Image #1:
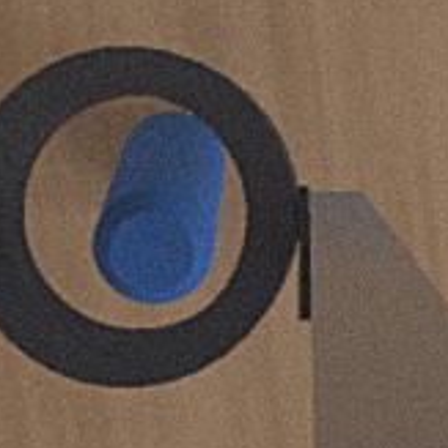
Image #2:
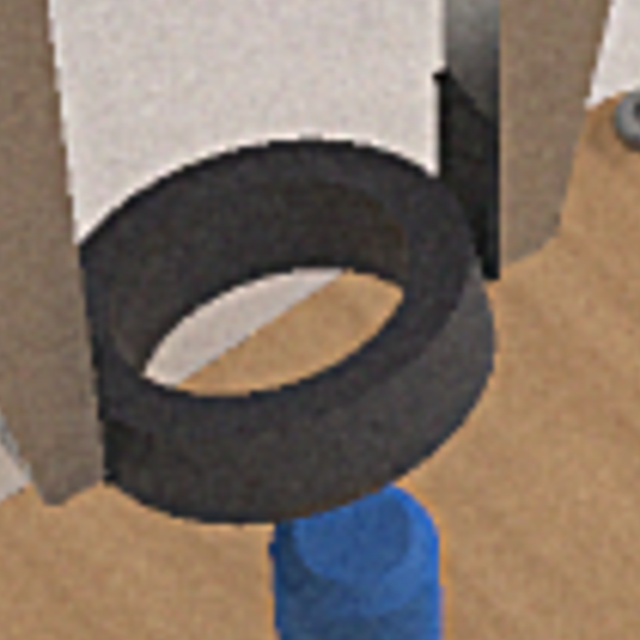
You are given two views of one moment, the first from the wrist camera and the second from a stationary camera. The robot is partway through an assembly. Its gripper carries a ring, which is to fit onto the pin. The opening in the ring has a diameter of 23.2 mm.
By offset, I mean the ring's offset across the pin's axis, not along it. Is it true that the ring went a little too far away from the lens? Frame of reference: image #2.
Yes
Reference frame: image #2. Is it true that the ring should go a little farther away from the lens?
No
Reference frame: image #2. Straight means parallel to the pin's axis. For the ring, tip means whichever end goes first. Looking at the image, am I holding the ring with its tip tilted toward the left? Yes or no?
No
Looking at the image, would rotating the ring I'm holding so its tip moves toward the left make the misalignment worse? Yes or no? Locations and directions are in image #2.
No
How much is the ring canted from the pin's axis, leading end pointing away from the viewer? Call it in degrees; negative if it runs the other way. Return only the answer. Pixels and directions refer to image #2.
-12
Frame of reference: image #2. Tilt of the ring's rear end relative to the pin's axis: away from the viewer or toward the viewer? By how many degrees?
away, 12°
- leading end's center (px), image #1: [138, 211]
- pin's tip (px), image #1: [151, 253]
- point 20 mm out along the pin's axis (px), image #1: [134, 322]
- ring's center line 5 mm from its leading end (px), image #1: [130, 213]
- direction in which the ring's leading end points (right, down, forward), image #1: [0.10, 0.09, 0.99]
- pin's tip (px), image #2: [353, 532]
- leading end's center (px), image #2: [287, 375]
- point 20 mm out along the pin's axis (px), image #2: [344, 377]
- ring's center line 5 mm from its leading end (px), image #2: [271, 326]
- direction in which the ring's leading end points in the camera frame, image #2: [0.19, 0.61, 0.77]
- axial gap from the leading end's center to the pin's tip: 11.1 mm
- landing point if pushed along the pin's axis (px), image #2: [293, 460]
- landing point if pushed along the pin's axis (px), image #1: [147, 179]
